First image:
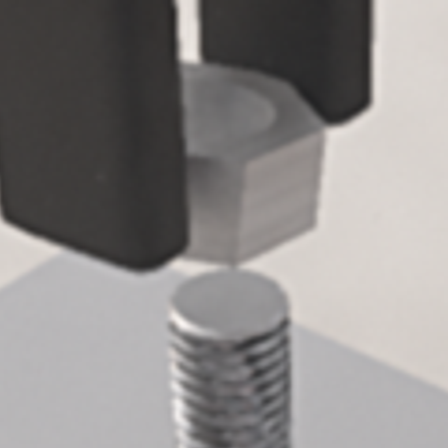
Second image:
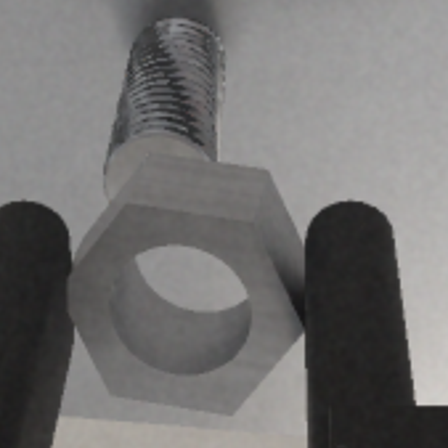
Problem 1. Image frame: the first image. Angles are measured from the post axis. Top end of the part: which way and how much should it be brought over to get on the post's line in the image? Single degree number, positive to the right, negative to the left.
-6.5°
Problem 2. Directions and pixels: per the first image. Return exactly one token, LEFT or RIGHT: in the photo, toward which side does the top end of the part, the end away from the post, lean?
RIGHT
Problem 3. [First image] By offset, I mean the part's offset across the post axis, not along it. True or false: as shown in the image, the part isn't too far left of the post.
False
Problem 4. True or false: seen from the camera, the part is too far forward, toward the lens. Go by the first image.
True
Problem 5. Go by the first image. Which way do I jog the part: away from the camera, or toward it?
away
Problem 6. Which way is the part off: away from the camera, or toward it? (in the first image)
toward
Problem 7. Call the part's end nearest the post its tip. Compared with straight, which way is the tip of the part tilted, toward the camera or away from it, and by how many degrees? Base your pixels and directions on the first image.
Toward the camera, 4.0°
